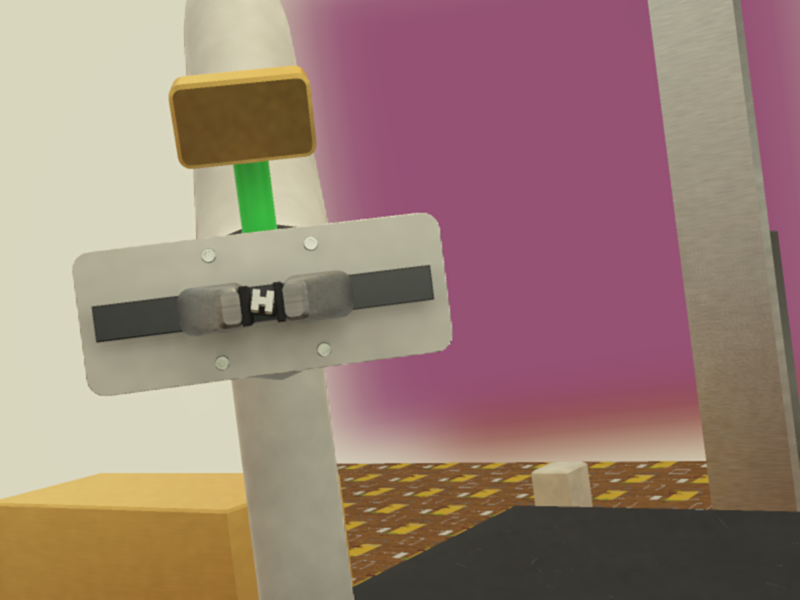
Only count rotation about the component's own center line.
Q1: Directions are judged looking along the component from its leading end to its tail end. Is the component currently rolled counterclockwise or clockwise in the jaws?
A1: clockwise
